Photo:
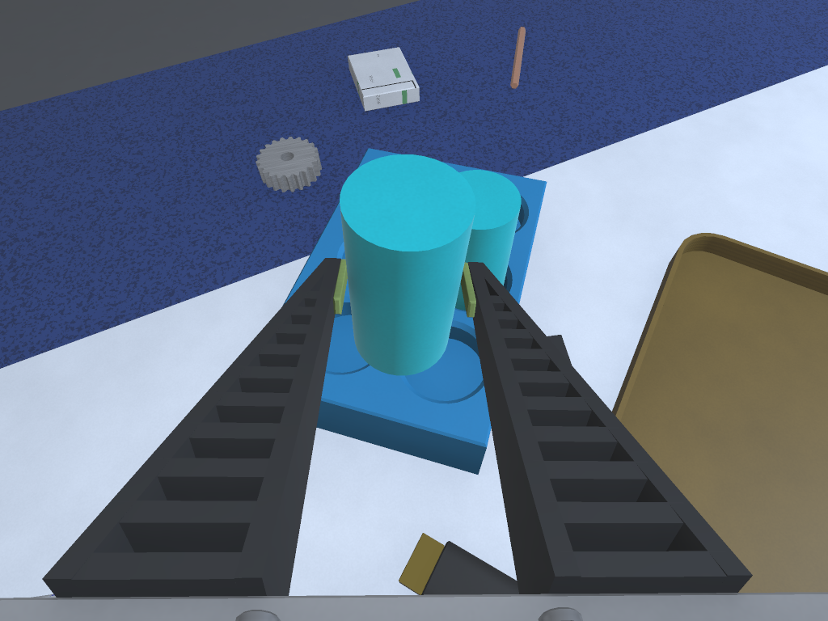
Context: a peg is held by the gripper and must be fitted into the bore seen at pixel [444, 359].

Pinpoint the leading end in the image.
[401, 332]

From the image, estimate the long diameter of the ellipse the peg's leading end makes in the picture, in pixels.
94

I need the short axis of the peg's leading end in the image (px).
81

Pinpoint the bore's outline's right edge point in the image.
[487, 359]

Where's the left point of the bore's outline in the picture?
[402, 359]

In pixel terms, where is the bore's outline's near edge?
[445, 398]

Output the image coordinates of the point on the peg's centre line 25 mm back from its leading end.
[403, 289]

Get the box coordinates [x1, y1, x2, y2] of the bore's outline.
[402, 323, 487, 398]

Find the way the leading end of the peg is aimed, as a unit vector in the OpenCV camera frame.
[-0.06, 0.55, 0.84]

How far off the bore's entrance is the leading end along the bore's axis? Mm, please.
38 mm

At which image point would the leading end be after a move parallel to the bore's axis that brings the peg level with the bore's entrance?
[405, 381]

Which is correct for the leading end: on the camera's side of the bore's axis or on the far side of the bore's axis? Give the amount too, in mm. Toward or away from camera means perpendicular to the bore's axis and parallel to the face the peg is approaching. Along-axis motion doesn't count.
10 mm to the camera's side

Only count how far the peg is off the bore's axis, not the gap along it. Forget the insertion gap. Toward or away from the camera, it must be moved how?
Away from the camera

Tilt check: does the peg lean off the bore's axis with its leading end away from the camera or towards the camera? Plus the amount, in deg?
0°

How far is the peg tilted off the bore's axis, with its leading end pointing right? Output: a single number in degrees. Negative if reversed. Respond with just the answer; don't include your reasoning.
-4
